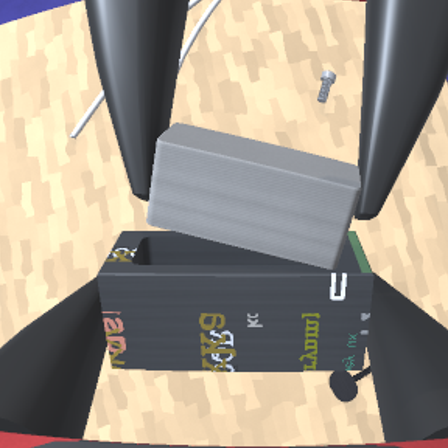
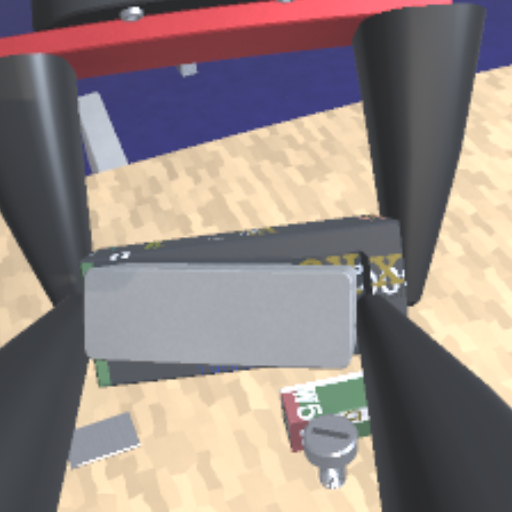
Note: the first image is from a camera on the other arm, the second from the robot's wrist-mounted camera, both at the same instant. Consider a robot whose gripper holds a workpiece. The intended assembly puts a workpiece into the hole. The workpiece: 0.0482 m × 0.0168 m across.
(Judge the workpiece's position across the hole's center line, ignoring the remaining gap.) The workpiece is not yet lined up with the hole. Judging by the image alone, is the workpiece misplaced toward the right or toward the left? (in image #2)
Toward the left

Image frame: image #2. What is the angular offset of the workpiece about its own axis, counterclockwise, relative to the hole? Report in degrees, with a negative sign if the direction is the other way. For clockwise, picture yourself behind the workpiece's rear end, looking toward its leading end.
-6.9

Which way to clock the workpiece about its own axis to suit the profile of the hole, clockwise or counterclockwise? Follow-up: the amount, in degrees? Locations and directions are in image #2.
Counterclockwise, 6.9°

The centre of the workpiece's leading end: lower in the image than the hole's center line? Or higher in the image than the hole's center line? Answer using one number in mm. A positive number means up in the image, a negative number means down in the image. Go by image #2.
+1.1

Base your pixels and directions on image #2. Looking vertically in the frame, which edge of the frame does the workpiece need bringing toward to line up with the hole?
The bottom edge

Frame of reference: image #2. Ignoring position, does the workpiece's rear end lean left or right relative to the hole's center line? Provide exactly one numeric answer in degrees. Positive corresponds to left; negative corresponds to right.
+12.2

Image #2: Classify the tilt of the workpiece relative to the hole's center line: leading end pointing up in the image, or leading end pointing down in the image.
Down

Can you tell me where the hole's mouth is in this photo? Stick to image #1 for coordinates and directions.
(229, 250)

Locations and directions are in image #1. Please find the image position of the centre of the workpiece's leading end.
(244, 232)

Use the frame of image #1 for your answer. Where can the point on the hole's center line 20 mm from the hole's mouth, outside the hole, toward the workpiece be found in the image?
(227, 176)

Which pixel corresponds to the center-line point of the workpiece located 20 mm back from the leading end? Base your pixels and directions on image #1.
(260, 160)

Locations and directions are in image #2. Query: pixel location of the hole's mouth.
(256, 306)

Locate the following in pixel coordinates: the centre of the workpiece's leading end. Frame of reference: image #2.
(236, 305)

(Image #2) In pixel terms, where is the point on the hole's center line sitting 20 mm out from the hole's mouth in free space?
(261, 324)

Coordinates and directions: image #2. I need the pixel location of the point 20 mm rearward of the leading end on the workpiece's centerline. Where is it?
(215, 316)

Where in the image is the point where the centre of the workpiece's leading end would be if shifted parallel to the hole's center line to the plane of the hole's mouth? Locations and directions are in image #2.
(235, 301)

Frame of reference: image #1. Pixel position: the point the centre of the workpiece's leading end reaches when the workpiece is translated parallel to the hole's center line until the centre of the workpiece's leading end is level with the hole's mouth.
(244, 252)

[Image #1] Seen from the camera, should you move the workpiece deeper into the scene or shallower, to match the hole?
Deeper
